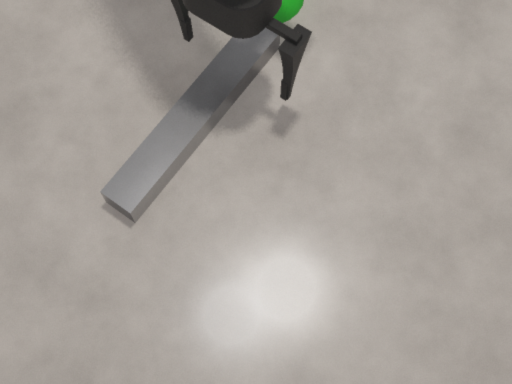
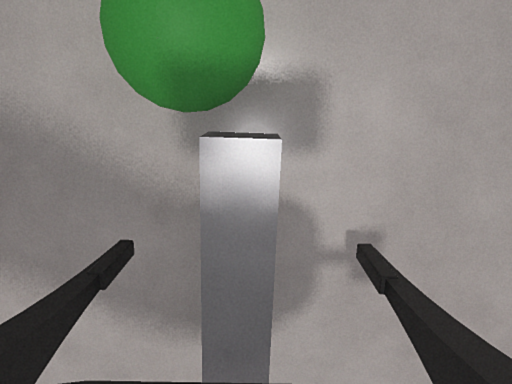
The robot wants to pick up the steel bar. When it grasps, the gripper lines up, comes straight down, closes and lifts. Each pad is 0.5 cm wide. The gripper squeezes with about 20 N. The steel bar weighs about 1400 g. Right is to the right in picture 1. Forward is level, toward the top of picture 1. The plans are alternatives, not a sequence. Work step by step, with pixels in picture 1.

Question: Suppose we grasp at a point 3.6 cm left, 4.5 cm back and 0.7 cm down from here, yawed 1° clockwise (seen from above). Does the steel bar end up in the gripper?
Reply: Open fingertips: (151, 86) and (240, 144)
Their height above the table: 1.3 cm
Way in: clear.
The fingers overlap it by 1.3 cm from their tips.
Width at the pads: 3.2 cm
Once gripped, the pads press on it head-on.
Weight: about 1400 g
Center of mass: (195, 115), 0.2 cm horizontally from the middle of where it's gripped
The pads can hold that.
Answer: Yes.

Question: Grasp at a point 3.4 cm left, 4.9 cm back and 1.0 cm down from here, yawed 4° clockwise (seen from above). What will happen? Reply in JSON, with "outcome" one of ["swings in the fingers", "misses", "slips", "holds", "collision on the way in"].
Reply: Open fingertips: (156, 89) and (241, 153)
Their height above the table: 1.1 cm
Way in: clear.
The fingers overlap it by 1.5 cm from their tips.
Width at the pads: 3.2 cm
Once gripped, the pads press on it head-on.
Weight: about 1400 g
Center of mass: (195, 115), 0.2 cm horizontally from the middle of where it's gripped
The pads can hold that.
Answer: {"outcome": "holds"}
